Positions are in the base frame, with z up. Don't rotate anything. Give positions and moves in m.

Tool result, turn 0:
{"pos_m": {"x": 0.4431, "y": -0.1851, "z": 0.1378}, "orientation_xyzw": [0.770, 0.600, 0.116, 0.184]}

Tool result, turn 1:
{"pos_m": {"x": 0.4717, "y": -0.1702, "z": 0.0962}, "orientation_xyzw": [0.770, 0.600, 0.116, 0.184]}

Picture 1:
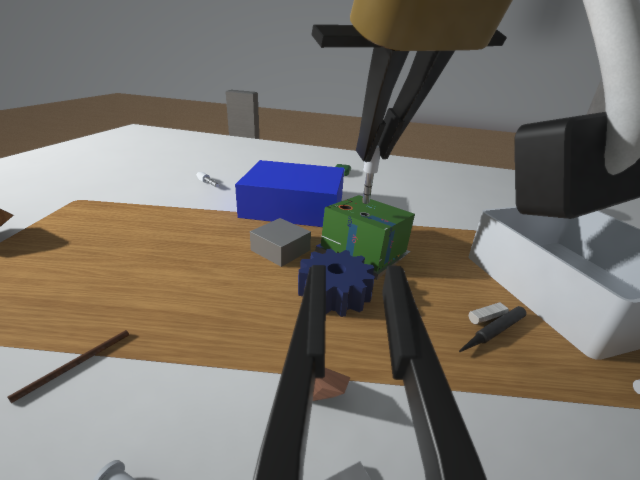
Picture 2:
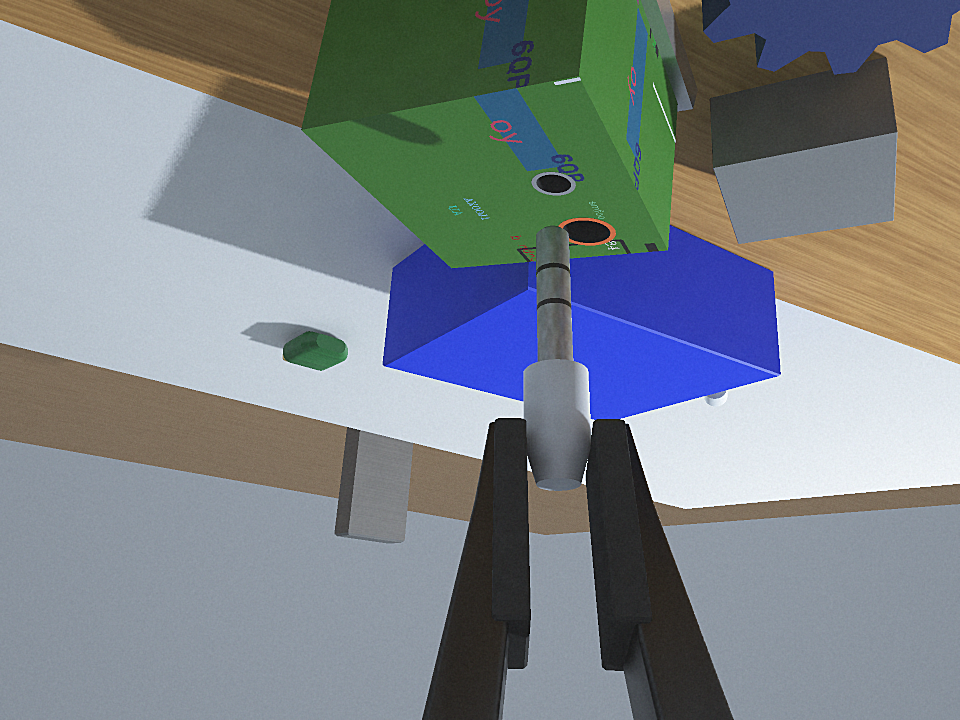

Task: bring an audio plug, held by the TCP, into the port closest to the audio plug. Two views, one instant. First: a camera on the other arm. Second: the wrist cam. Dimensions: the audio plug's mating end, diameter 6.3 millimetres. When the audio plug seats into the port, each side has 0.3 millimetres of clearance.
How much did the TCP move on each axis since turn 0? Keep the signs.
{"x": 0.0286, "y": 0.0149, "z": -0.0416}

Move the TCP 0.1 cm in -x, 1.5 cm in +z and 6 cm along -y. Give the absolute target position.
{"x": 0.4707, "y": -0.2302, "z": 0.1112}
